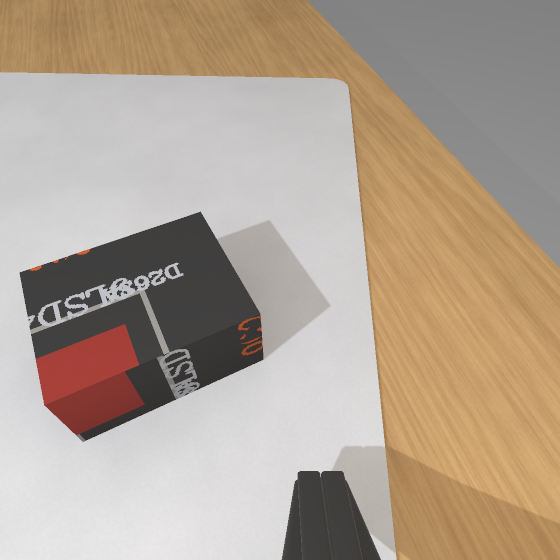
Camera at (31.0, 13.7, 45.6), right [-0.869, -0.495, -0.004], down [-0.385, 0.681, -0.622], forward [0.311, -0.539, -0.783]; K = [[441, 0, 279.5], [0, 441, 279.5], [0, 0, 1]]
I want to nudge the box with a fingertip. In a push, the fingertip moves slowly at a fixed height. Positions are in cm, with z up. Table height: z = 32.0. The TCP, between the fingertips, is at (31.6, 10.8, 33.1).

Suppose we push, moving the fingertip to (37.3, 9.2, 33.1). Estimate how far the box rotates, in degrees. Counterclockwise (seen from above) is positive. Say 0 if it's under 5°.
0
